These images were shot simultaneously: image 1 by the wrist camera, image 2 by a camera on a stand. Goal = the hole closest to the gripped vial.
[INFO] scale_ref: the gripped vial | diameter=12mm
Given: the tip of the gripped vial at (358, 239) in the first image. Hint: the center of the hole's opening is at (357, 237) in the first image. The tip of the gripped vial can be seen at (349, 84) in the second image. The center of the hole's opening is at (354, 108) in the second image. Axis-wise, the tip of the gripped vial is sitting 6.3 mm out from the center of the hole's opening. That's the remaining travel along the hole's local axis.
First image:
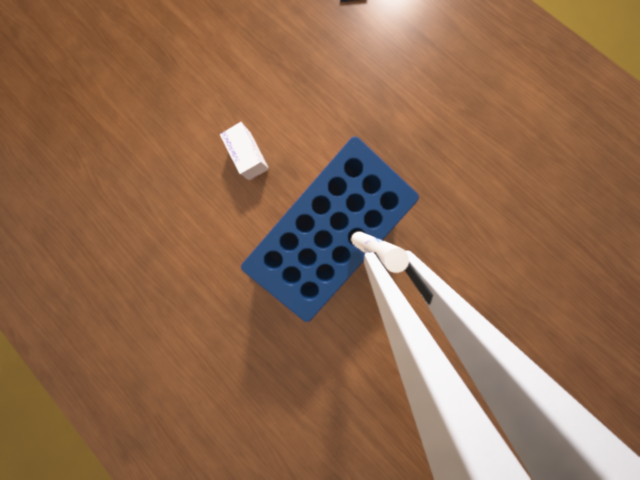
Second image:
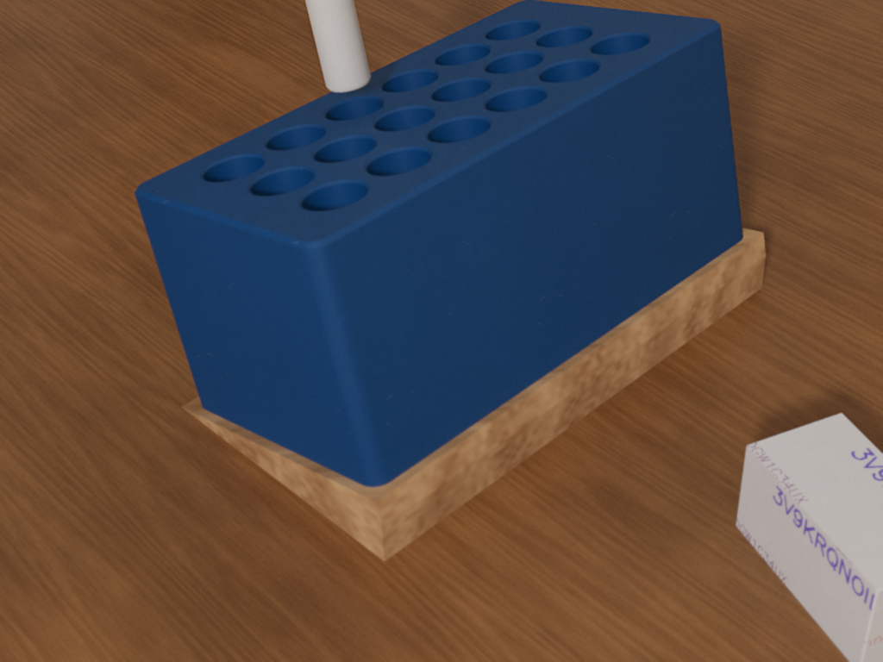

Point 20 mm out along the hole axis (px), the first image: (362, 239)
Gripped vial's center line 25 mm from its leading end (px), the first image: (365, 243)
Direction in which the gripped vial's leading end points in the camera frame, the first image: [-0.05, -0.11, 0.99]
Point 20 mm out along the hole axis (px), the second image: (337, 35)
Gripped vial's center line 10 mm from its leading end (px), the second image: (340, 48)
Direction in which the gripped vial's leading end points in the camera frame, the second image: [0.19, 0.86, 0.47]
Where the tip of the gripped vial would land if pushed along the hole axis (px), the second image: (354, 106)
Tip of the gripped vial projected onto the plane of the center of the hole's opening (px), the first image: (357, 238)
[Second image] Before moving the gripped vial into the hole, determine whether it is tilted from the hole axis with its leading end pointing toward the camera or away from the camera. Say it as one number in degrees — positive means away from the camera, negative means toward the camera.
0.0
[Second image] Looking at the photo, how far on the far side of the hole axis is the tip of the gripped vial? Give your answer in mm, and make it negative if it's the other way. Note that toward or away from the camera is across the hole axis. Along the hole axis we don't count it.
1.0
